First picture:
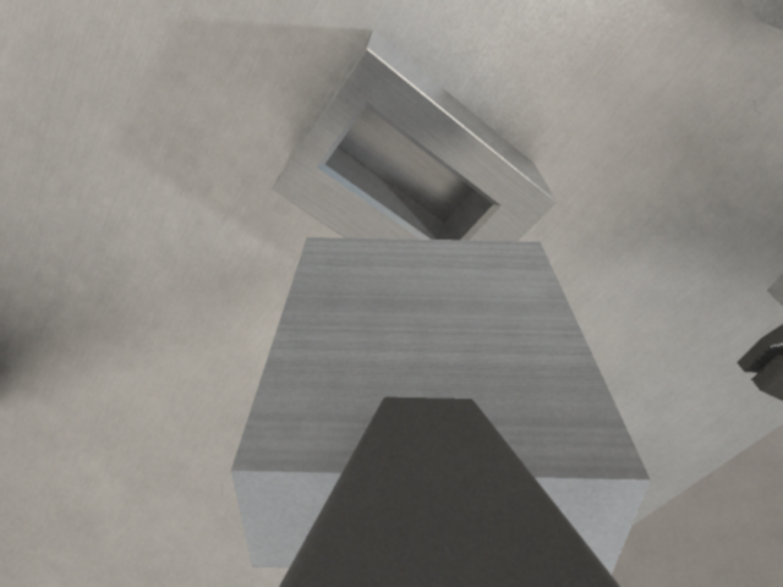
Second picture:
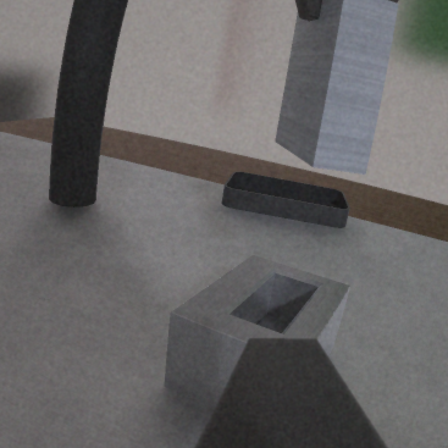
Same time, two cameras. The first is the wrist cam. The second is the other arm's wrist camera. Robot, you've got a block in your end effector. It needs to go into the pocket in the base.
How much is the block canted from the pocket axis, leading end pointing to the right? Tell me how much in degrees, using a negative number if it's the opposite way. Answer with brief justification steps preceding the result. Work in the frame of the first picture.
Leading end at (421, 279)
30 mm back along its center line: (425, 354)
If it were straight, that would be at (425, 354)
The difference has a component of 0.0 px to the right
At about 4.78 px/mm, that's 0.0 / 4.78 = 0.0 mm
Its rear end leans asin(0.0 / 30) = 0° that way
Answer: 0
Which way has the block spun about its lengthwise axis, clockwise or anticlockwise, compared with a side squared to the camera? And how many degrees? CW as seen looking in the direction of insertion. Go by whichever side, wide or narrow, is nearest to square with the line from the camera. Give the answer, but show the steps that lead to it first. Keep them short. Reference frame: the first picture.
Across its leading end, its midline runs from (310, 277) to (532, 282)
Square to the camera, that would run from (311, 286) to (533, 273)
So it's rolled about 5° clockwise
Answer: Clockwise, 5 degrees
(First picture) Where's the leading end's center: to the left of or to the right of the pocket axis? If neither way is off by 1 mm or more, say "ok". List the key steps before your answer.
Leading end at (421, 279), pocket at (410, 186)
Gap along the axis ≈ 72.1 mm
Pushed straight in, it lands at (415, 177)
Its miss has a component of 5.2 px to the right
Scale that way ≈ 2.71 px/mm
Offset = 5.2 / 2.71 = 1.9 mm
Answer: Right
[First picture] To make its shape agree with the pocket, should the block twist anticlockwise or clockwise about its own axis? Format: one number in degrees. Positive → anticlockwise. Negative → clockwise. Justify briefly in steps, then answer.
Across its leading end, its midline runs from (310, 277) to (532, 282)
Matched to the pocket, that would run from (328, 217) to (502, 334)
So it's rolled about 36° anticlockwise
Answer: -36
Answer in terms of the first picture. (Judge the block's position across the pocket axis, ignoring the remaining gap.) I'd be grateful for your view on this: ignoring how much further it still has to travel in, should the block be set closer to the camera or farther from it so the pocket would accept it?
farther
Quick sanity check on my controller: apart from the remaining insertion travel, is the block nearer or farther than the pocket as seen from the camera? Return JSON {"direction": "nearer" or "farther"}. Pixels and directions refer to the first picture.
{"direction": "nearer"}
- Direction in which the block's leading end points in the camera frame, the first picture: [0.02, -0.54, 0.84]
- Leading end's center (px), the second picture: (315, 156)
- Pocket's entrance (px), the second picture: (278, 296)
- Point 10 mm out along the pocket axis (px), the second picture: (282, 278)
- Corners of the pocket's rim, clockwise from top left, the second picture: (228, 311), (276, 269), (319, 283), (281, 330)
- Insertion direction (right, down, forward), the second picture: [-0.16, 0.94, 0.29]
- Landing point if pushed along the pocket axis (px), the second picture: (286, 298)
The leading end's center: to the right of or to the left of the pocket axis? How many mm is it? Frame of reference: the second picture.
Right, 3.8 mm
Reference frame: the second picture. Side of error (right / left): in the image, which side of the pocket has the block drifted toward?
Right
